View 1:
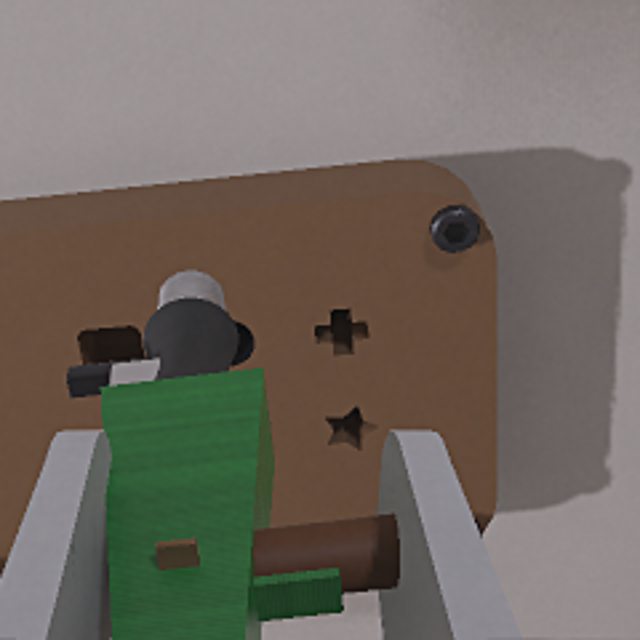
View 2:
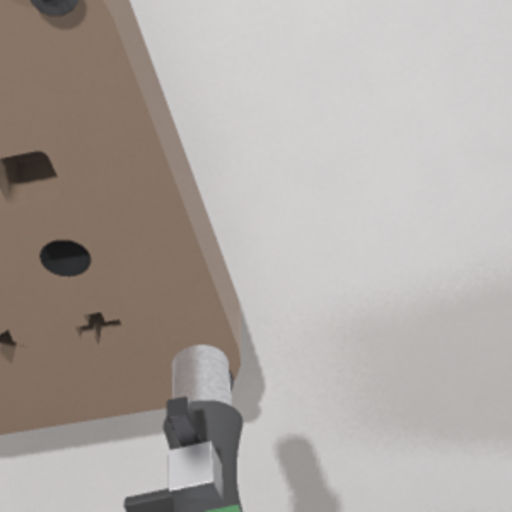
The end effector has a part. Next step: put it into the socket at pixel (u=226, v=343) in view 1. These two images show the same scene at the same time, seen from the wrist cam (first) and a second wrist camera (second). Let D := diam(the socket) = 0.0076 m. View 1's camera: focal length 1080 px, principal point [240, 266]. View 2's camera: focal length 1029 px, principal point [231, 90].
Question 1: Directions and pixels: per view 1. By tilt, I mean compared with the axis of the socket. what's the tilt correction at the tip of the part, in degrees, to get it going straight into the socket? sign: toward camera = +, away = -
+4°
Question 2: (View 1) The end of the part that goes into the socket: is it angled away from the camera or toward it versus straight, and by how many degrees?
Away from the camera, 4°
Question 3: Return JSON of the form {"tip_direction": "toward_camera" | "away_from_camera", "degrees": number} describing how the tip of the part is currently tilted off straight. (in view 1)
{"tip_direction": "away_from_camera", "degrees": 4}
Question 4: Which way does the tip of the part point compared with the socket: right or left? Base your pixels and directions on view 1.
Left
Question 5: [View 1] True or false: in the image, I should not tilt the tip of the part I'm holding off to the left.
True
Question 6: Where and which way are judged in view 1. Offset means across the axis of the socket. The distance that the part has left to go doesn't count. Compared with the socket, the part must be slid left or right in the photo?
Right
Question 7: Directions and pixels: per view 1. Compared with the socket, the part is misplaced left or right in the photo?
Left
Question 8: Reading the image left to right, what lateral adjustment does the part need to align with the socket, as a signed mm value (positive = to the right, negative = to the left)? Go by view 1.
+4.4 mm
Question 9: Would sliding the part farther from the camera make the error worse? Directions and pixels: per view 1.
No
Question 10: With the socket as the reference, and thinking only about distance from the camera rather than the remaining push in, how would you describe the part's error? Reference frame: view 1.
Closer to the camera than the target
